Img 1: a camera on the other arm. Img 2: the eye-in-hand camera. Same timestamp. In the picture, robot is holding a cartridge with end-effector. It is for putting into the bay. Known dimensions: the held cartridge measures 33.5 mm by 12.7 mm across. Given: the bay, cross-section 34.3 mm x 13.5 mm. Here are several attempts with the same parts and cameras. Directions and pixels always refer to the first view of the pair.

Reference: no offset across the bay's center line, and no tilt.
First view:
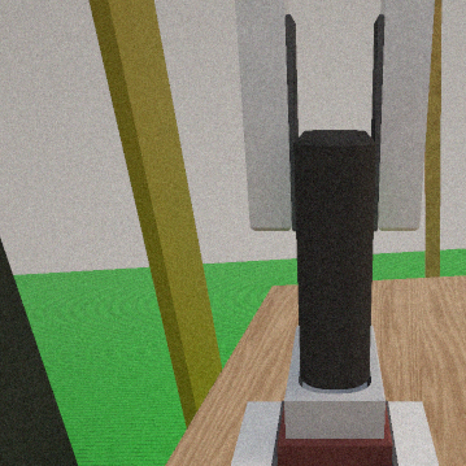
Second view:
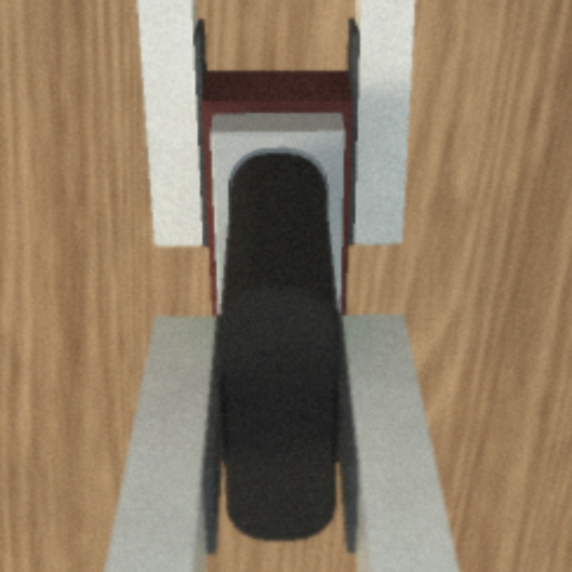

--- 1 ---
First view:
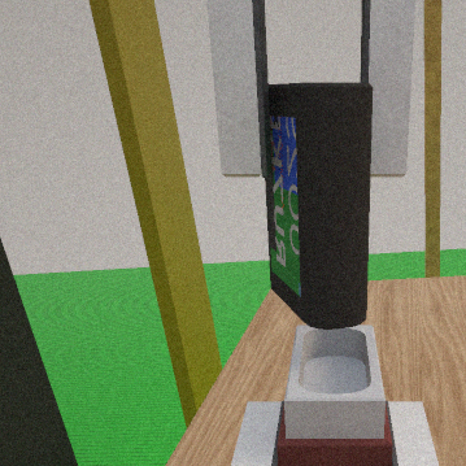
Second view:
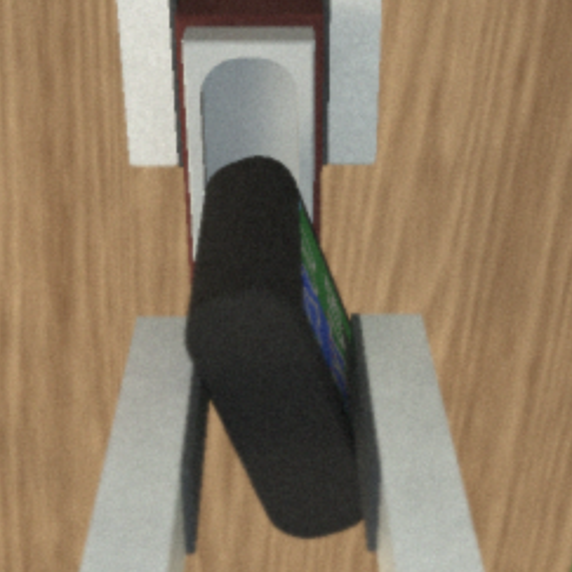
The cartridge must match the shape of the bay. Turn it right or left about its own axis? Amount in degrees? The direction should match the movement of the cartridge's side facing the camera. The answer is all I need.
20 deg left
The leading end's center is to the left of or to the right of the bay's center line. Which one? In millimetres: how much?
4 mm left
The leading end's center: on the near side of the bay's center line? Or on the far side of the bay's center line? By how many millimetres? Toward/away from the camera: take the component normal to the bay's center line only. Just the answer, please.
10 mm to the far side
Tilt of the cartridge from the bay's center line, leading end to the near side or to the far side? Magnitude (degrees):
0 deg
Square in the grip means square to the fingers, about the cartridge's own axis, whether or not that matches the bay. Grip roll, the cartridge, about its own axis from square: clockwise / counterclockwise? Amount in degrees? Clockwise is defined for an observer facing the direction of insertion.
20 deg counterclockwise
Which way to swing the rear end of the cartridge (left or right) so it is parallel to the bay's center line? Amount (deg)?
0 deg

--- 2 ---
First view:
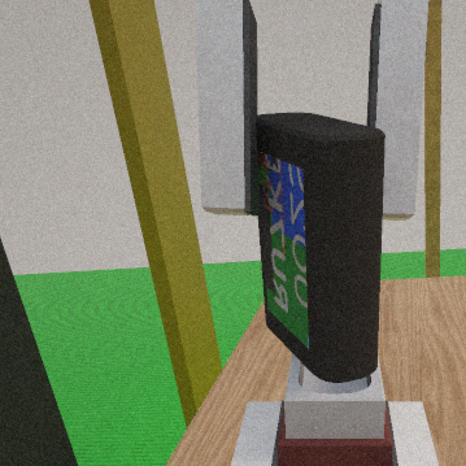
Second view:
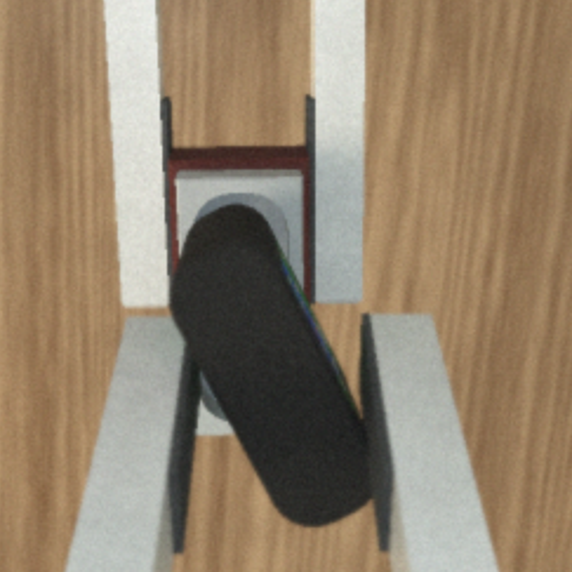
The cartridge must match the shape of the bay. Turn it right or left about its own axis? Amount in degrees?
26 deg left
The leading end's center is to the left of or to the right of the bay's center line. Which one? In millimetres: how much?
3 mm left
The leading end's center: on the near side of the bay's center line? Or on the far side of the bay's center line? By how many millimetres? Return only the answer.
0 mm
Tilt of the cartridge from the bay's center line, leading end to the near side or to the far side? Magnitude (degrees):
4 deg to the far side
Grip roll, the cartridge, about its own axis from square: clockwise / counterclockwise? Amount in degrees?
26 deg counterclockwise
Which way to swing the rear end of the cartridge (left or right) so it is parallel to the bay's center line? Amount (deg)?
1 deg right

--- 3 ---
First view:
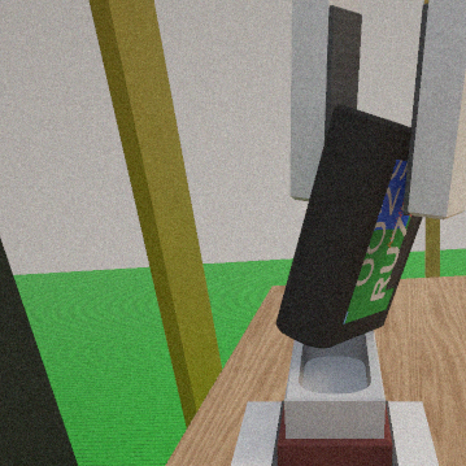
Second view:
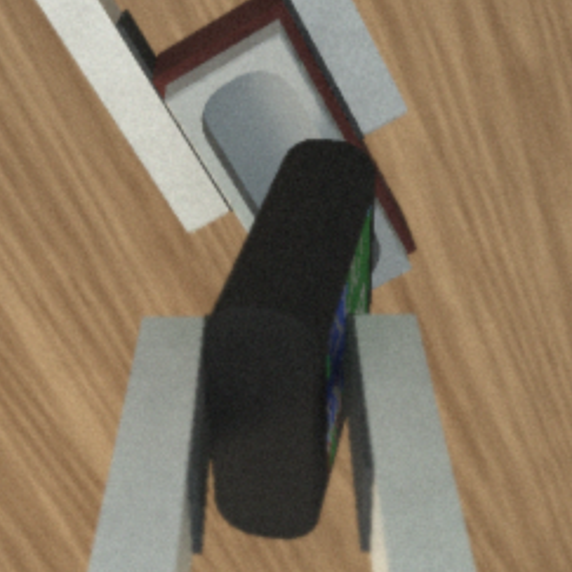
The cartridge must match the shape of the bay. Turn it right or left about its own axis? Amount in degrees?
29 deg right
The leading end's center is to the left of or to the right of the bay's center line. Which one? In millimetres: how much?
0 mm
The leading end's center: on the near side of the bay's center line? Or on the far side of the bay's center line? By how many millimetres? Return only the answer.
9 mm to the far side
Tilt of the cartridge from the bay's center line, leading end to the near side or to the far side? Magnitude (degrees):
0 deg
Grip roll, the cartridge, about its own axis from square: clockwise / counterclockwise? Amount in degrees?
1 deg counterclockwise
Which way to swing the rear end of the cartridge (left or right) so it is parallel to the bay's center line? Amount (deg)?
17 deg left

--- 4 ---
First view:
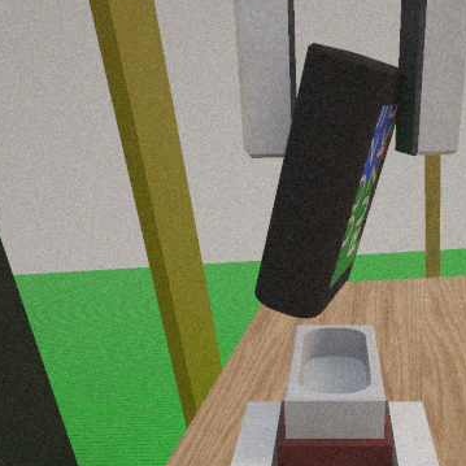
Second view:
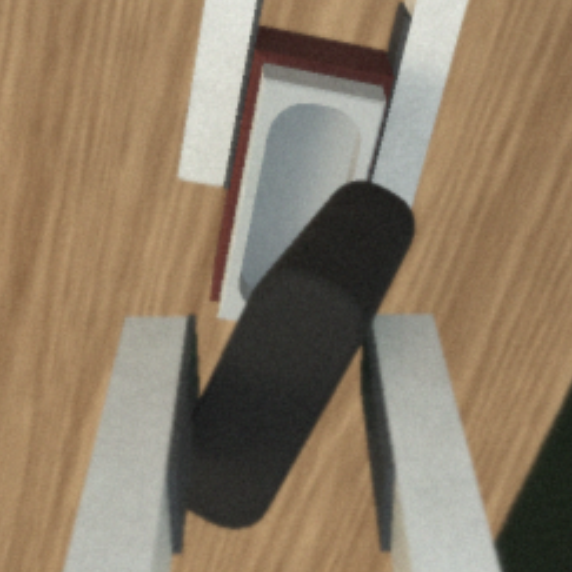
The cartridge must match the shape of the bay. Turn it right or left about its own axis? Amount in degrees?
13 deg right
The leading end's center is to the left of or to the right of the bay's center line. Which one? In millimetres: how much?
6 mm left
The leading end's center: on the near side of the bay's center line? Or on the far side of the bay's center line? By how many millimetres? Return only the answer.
5 mm to the far side
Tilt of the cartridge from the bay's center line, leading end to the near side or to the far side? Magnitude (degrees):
5 deg to the far side
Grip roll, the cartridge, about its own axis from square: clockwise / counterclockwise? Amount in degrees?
26 deg clockwise
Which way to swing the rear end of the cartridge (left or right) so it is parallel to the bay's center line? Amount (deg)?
16 deg left
